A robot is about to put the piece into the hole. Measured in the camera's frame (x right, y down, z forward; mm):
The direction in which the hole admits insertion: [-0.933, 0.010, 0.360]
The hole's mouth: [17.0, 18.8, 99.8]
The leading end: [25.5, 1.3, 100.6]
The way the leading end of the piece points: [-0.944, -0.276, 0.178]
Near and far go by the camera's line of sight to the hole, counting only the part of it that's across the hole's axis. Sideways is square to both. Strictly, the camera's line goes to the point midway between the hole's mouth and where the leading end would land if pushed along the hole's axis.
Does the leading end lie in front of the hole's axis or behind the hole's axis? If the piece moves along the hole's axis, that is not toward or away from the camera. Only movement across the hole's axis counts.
Behind
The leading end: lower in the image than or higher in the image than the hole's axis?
Higher
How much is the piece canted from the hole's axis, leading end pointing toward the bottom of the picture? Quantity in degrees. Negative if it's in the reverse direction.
-15
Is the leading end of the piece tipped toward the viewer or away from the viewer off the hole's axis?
Toward
